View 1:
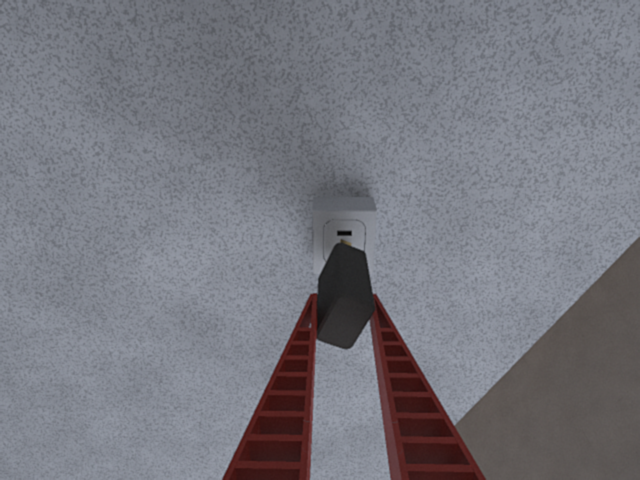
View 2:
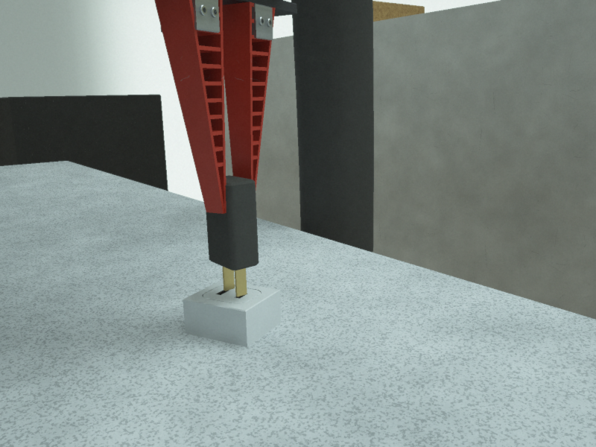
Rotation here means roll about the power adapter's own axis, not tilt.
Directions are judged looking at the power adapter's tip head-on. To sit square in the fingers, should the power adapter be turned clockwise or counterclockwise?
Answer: clockwise

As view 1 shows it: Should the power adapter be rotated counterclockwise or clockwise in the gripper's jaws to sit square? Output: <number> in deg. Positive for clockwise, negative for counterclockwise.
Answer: -24

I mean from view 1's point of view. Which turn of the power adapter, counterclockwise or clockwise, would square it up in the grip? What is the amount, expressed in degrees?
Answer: counterclockwise, 24°

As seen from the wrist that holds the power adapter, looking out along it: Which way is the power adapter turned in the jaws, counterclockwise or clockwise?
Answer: clockwise
